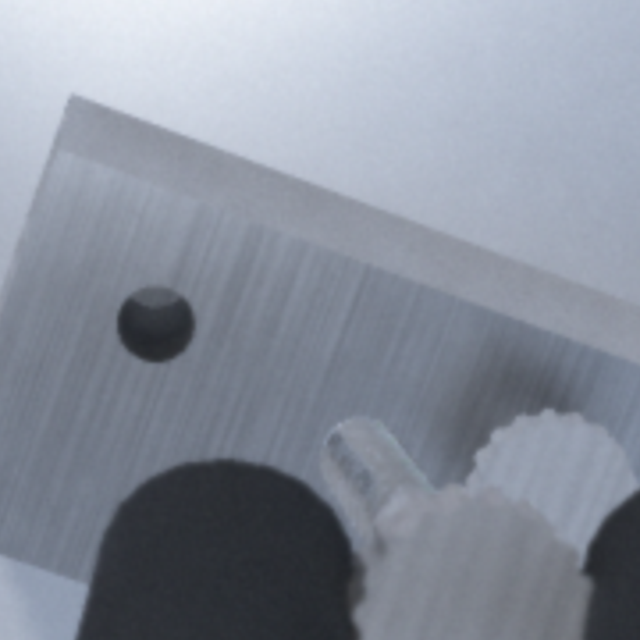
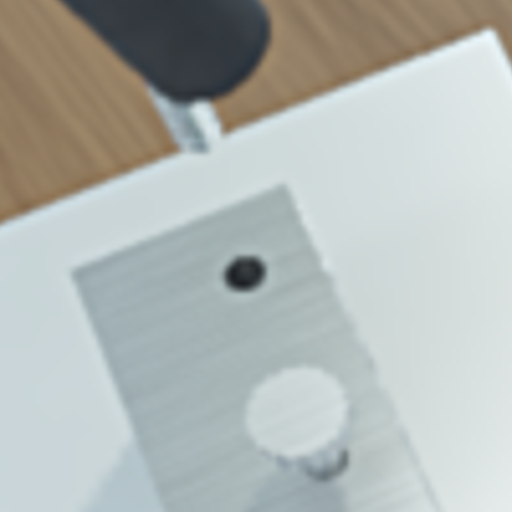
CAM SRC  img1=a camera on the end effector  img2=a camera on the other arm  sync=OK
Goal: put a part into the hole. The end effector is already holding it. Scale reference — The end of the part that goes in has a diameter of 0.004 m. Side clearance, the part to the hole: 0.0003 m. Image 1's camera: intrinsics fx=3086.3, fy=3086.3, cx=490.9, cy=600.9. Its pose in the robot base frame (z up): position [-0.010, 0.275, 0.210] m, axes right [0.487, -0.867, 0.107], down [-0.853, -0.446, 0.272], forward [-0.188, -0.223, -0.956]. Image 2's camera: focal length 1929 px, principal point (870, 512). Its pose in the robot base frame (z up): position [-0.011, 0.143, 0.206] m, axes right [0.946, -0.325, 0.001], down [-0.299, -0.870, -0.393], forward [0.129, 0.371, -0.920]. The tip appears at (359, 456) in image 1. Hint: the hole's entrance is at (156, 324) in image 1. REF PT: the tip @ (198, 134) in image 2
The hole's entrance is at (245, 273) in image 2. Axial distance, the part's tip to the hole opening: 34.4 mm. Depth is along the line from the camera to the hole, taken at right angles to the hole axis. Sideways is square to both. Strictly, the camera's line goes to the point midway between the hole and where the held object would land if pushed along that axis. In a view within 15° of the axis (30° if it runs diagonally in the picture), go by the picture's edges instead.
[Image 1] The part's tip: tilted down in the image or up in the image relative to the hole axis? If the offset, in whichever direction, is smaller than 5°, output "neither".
neither
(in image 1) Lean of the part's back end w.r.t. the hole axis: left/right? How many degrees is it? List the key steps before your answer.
Tip at (359, 456)
20 mm back along its center line: (436, 564)
If it were straight, that would be at (391, 566)
The difference has a component of 44.5 px right
At about 24.12 px/mm, that's 44.5 / 24.12 = 1.8 mm
Its back end leans asin(1.8 / 20) = 5° that way, so its tip points left
Final answer: right, 5°
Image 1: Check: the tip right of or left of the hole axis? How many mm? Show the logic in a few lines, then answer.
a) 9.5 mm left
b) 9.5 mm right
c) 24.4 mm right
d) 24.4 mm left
Tip at (359, 456), hole at (156, 324)
Gap along the axis ≈ 34.4 mm
Pushed straight in, it lands at (320, 322)
Its miss has a component of 164.8 px right
Scale that way ≈ 17.29 px/mm
Offset = 164.8 / 17.29 = 9.5 mm
Final answer: b
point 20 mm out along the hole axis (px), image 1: (157, 396)
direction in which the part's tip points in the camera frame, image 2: [-0.07, 0.33, 0.94]
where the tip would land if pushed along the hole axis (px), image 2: (306, 328)
